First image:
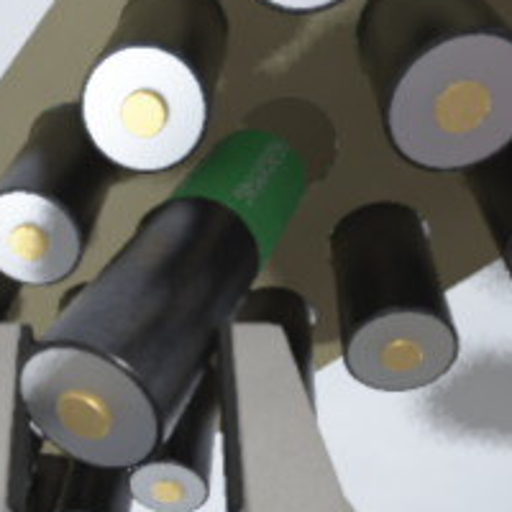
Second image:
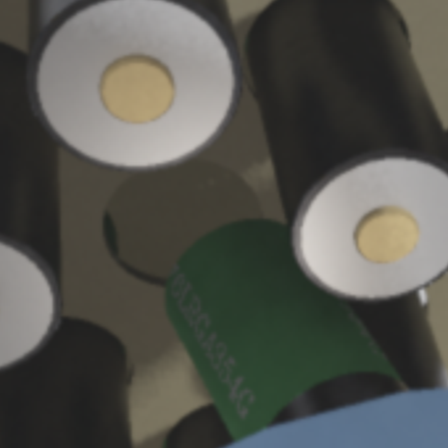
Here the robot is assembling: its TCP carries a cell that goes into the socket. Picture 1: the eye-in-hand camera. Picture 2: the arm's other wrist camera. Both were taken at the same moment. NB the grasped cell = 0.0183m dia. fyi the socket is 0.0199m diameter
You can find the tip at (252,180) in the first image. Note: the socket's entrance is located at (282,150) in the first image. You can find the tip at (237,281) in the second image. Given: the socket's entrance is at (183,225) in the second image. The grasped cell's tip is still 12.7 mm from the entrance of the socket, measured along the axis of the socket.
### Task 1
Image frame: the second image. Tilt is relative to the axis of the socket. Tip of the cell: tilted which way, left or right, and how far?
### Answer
15° to the left

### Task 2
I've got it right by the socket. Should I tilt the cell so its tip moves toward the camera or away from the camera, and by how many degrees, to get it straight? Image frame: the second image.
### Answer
Tip away from the camera, 2°
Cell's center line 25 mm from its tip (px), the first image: (205,244)
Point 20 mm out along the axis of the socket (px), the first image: (283,199)
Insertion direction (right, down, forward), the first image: [0.17, -0.66, 0.74]
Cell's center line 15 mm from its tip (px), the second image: (286,360)
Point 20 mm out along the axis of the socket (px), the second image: (197,329)
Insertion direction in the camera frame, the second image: [-0.19, -0.62, 0.76]
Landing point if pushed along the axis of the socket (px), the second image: (225,218)
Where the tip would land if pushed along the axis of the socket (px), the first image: (254,150)
